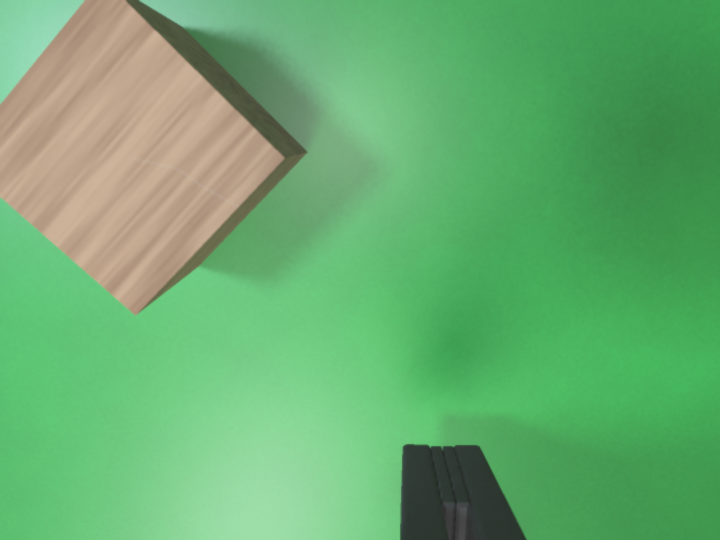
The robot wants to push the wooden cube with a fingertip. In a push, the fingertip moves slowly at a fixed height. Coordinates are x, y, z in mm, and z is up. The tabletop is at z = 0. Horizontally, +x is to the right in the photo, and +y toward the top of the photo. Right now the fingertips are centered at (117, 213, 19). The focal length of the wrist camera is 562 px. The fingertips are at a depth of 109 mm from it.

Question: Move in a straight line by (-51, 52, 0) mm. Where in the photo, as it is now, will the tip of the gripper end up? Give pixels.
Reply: (155, 204)

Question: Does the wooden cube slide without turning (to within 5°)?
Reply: No

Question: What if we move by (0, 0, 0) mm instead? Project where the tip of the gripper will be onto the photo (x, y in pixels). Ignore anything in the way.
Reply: (440, 474)

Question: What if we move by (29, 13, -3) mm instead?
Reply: (588, 404)

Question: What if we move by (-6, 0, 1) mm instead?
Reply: (409, 476)
